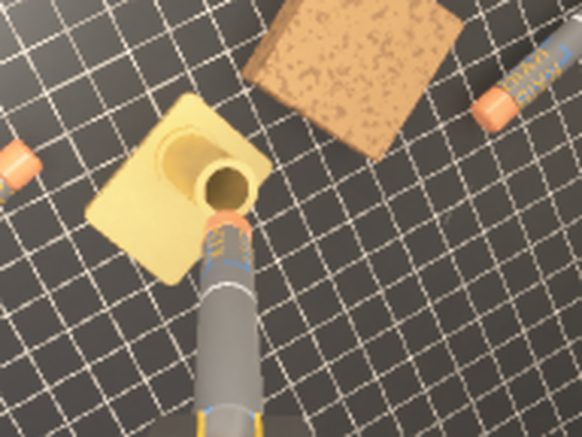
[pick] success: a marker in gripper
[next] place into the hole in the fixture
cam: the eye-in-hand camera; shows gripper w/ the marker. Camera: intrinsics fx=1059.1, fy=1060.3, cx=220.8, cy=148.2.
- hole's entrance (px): (226, 190)
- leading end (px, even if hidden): (226, 232)
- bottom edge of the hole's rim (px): (226, 213)
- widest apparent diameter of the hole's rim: 47 px
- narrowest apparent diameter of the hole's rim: 44 px
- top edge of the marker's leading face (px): (226, 212)
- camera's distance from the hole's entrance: 29.8 cm
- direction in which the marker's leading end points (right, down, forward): [0.00, -0.27, 0.96]
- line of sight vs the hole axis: 20.1°
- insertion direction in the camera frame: [-0.27, -0.17, 0.95]
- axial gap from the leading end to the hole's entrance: 26 mm
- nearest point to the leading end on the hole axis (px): (253, 211)
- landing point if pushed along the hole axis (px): (202, 209)
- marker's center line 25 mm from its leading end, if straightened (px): (255, 258)
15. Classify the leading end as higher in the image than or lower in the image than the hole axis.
lower
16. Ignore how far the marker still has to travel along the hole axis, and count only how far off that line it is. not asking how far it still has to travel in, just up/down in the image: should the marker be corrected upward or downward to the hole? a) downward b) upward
b
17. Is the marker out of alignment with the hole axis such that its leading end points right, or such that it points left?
right
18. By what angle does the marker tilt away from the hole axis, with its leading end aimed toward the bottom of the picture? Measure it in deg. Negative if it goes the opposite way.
-5.5
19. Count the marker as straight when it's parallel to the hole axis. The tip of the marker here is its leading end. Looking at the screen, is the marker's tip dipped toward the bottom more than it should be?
No
